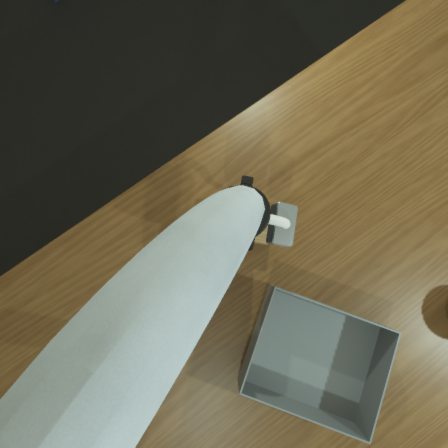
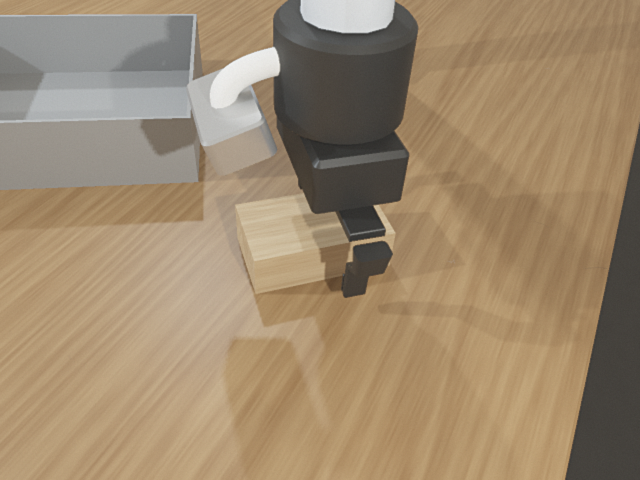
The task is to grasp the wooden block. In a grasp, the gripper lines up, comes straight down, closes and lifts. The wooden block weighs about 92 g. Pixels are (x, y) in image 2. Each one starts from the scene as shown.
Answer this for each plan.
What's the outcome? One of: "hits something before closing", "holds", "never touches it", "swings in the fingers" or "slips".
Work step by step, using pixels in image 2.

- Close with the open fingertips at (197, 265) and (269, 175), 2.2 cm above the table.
Way in: clear.
The fingers overlap it by 0.8 cm from their tips.
They meet a corner or a slope.
That's too steep for friction to hold.
Answer: slips

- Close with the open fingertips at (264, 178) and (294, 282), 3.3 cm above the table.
Way in: clear.
Between the pads: nothing. They close 0.3 cm short of it.
Answer: never touches it

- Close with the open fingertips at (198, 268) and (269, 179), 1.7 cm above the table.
Way in: clear.
The fingers overlap it by 1.3 cm from their tips.
They meet a corner or a slope.
That's too steep for friction to hold.
Answer: slips

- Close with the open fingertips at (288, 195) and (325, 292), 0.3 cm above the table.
Way in: clear.
The fingers overlap it by 2.7 cm from their tips.
Width at the pads: 5.3 cm
Once gripped, the pads press on it head-on.
Weight: about 92 g
Center of mass: (313, 235), 0.3 cm horizontally from the middle of where it's gripped
The pads can hold that.
Answer: holds

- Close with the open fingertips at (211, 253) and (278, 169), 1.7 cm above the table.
Way in: clear.
The fingers overlap it by 1.3 cm from their tips.
They meet a corner or a slope.
That's too steep for friction to hold.
Answer: slips
